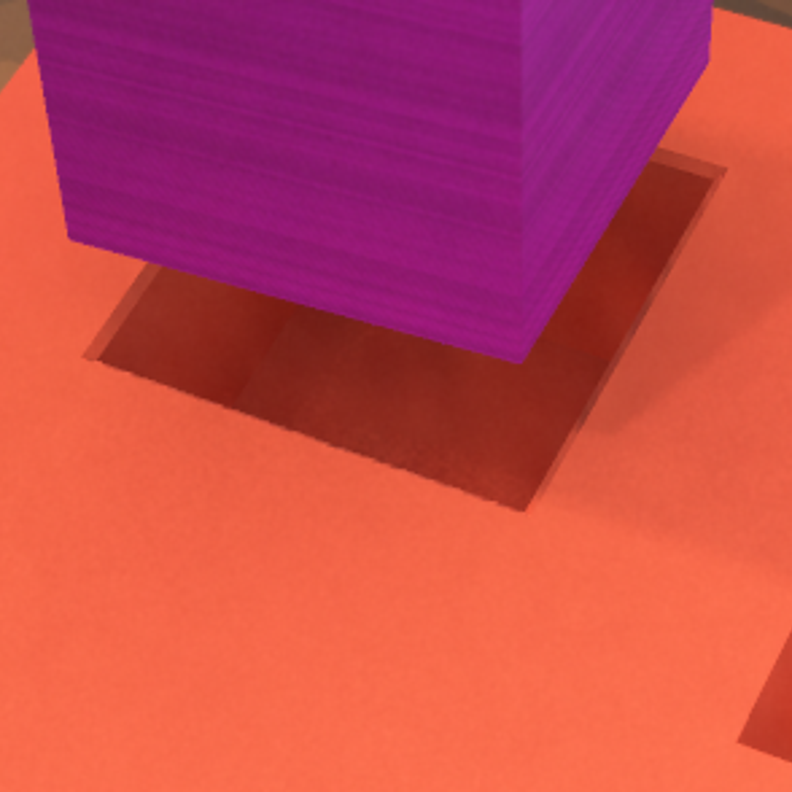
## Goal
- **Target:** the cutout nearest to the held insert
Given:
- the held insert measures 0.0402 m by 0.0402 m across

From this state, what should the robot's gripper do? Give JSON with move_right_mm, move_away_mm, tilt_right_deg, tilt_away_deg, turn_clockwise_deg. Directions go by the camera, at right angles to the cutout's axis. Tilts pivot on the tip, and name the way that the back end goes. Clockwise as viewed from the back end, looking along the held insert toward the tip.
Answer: {"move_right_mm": 0.8, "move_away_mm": -1.0, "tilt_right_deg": 0, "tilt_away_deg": -7, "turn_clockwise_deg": 1}

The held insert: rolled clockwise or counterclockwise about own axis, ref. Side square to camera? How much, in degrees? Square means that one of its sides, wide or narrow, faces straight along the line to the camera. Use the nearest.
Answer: Clockwise, 26.6°
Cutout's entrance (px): (408, 262)
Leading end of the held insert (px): (394, 150)
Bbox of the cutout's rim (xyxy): [94, 49, 715, 505]
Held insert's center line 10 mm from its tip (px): (389, 49)
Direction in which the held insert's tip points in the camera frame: [0.09, 0.62, 0.78]
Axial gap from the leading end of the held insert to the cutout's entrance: 12.5 mm
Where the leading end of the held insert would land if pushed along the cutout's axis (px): (398, 254)
